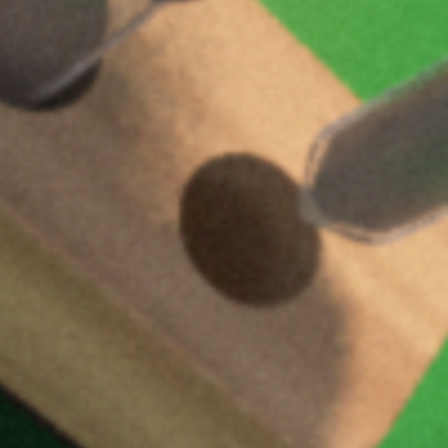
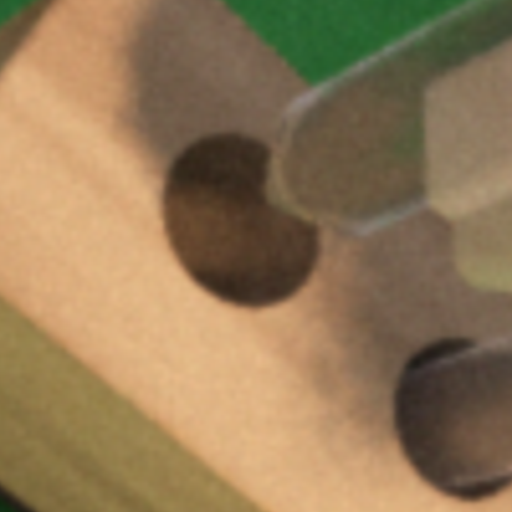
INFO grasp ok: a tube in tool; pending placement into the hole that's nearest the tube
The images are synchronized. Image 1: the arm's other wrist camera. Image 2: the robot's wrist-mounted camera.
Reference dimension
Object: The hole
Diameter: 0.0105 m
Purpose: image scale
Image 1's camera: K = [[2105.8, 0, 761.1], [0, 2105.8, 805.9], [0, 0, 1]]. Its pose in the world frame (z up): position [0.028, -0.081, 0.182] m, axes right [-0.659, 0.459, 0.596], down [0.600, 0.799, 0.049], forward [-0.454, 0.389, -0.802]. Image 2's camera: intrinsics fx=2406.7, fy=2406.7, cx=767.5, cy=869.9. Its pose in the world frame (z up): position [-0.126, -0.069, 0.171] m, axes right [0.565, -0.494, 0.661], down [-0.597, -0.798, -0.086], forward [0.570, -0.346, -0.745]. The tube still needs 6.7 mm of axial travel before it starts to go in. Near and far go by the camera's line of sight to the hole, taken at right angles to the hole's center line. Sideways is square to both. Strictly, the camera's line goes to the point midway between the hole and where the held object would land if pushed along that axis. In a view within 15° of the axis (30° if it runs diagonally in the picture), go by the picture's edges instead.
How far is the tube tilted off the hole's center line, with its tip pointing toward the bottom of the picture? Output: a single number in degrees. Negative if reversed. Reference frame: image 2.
0

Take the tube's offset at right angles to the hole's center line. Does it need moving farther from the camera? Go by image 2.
Yes.

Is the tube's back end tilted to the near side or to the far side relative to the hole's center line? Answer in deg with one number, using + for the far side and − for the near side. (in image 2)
0
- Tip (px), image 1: (311, 208)
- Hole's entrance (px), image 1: (251, 230)
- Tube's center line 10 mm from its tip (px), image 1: (386, 170)
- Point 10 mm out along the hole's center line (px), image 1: (321, 194)
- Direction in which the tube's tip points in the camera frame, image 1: [-0.63, 0.02, 0.78]
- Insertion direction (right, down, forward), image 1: [-0.63, 0.02, 0.78]
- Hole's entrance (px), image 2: (242, 221)
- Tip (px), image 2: (280, 192)
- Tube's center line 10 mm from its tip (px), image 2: (367, 148)
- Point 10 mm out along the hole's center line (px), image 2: (323, 181)
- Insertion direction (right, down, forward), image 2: [-0.63, 0.02, 0.78]
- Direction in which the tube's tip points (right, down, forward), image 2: [-0.63, 0.02, 0.78]
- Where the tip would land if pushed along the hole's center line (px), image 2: (227, 218)
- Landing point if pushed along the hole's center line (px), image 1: (265, 232)

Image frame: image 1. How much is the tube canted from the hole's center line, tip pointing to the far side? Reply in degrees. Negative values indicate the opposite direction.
0
